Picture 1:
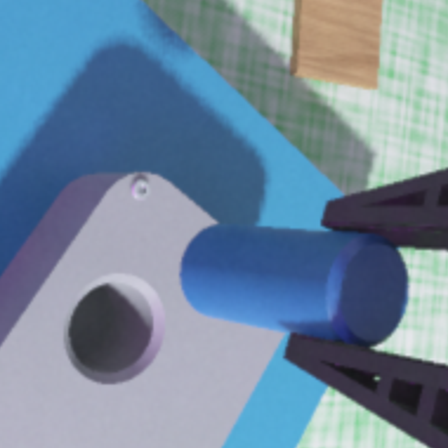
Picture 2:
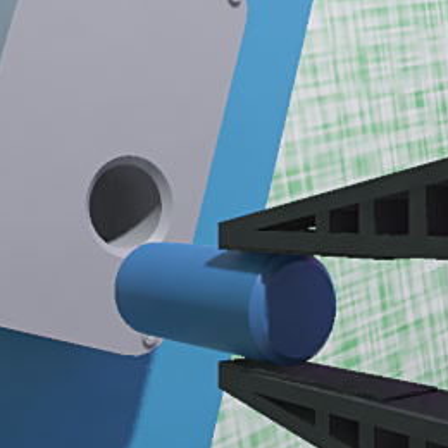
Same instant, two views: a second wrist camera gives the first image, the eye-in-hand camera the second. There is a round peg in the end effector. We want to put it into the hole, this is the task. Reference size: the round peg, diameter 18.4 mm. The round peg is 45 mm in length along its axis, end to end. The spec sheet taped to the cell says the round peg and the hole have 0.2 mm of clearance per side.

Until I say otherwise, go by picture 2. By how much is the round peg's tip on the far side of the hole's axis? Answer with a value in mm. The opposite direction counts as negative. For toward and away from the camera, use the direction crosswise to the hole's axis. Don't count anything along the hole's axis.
-5.7
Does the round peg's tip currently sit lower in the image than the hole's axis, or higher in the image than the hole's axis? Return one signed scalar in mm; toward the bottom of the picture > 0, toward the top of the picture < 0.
16.5
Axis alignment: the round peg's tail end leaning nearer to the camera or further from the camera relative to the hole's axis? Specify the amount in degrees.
nearer, 2 degrees
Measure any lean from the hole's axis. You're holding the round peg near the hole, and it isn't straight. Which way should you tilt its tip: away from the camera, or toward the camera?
toward
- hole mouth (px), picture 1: (116,328)
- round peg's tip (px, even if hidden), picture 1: (216,269)
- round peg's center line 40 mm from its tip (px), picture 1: (353,289)
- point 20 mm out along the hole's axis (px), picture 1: (164,341)
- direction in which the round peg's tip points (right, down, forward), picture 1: [-0.66, -0.01, 0.75]
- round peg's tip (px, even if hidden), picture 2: (151,287)
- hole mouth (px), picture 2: (130,206)
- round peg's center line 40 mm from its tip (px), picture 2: (279,306)
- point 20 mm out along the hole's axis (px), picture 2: (183,207)
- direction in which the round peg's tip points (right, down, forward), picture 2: [-0.60, 0.00, 0.80]
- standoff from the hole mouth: 19.0 mm
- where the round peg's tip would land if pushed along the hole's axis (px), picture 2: (102,281)
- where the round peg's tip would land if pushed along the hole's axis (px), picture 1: (168,263)
